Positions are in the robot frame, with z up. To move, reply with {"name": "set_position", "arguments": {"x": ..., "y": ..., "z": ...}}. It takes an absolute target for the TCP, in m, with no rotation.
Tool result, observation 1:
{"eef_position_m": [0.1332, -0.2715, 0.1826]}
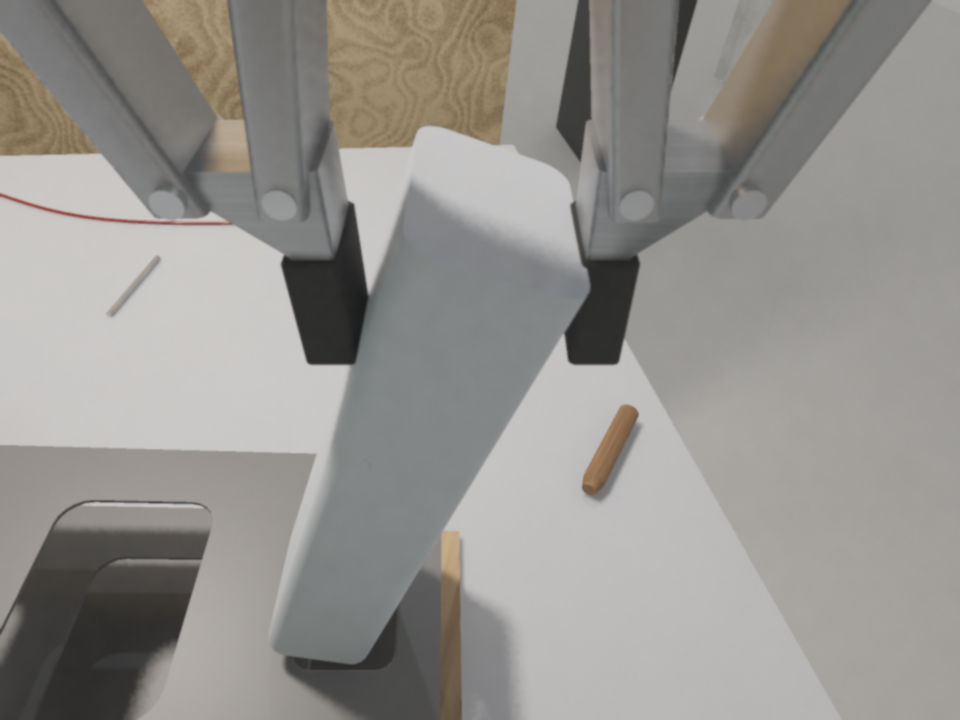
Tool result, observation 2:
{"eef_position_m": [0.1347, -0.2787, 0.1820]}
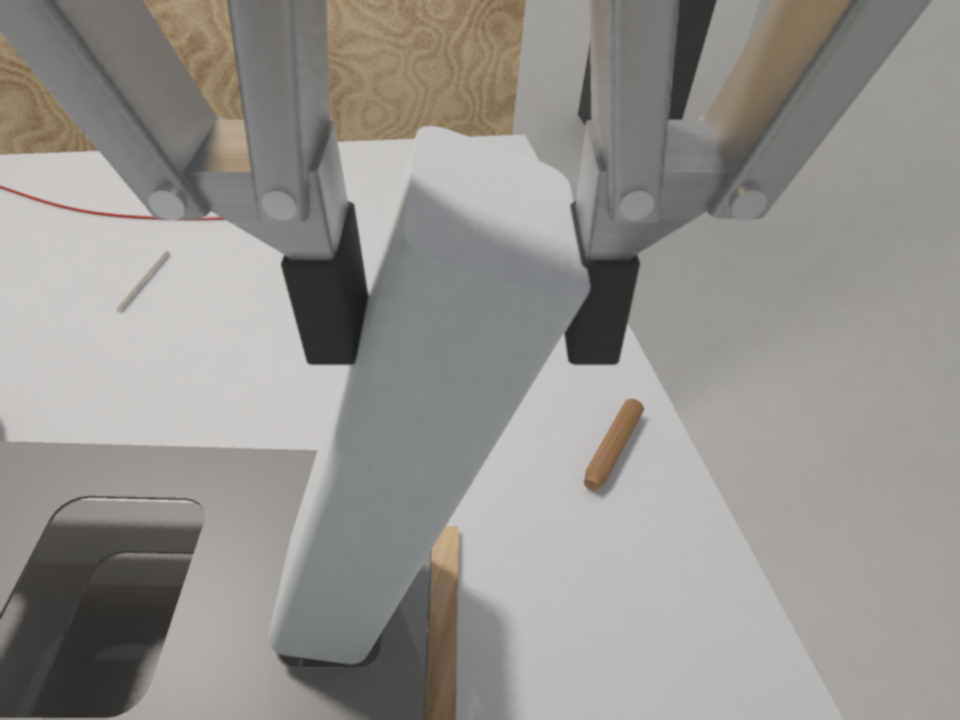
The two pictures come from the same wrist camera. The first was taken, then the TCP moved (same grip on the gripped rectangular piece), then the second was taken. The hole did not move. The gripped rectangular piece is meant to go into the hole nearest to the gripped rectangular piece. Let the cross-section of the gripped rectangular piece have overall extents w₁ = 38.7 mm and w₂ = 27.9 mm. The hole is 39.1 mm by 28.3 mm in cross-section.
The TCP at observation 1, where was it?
[0.1332, -0.2715, 0.1826]
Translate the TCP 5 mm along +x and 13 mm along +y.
{"name": "set_position", "arguments": {"x": 0.1397, "y": -0.2657, "z": 0.1820}}
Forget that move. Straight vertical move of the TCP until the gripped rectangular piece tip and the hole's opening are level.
{"name": "set_position", "arguments": {"x": 0.1347, "y": -0.2787, "z": 0.1762}}
